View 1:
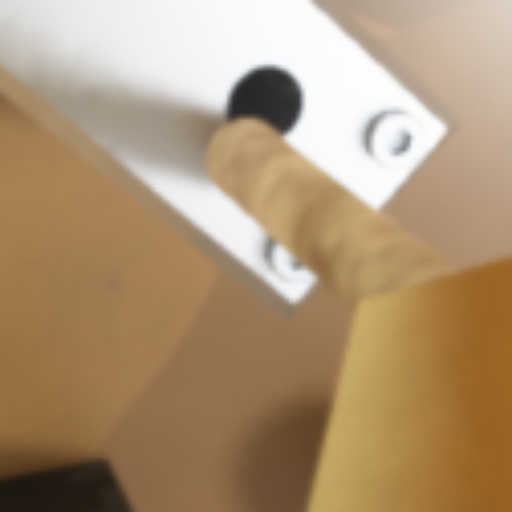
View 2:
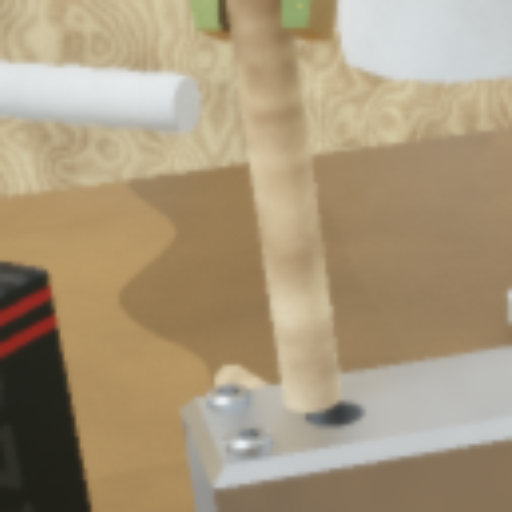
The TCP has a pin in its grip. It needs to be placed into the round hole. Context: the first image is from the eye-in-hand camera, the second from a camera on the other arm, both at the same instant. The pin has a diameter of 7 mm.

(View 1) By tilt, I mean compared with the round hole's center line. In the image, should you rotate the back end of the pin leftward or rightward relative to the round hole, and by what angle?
Leftward, 3°

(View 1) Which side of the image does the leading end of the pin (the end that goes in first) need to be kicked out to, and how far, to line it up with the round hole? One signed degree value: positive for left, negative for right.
-3°

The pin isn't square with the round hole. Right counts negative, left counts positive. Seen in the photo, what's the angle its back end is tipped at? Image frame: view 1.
-3°

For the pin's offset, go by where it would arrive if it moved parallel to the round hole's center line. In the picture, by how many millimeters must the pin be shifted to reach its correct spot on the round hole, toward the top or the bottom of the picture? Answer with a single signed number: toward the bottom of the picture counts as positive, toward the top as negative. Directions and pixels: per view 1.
-4.4 mm

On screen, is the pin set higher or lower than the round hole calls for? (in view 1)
lower

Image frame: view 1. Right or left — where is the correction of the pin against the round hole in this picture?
Right

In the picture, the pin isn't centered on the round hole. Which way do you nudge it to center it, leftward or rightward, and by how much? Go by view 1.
Rightward, 2.3 mm
